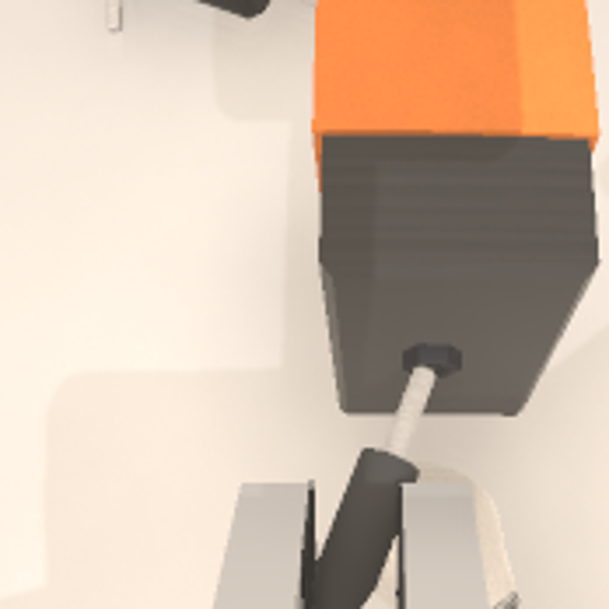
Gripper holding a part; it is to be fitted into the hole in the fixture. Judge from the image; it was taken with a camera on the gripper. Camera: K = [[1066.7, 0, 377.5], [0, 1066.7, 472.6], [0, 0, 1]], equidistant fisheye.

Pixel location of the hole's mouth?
x=432, y=371
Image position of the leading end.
x=426, y=370
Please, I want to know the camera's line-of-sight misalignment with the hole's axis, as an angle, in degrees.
73.5
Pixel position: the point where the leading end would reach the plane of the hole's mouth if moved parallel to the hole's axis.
x=426, y=363
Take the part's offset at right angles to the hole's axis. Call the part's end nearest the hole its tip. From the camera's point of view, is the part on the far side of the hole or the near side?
The near side
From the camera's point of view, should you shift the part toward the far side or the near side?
The far side
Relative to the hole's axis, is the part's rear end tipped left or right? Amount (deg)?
20.1° left
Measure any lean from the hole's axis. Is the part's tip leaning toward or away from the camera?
It's leaning away from the camera.
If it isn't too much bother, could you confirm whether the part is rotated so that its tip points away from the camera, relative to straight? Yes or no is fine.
Yes
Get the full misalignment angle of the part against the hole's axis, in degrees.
21.4
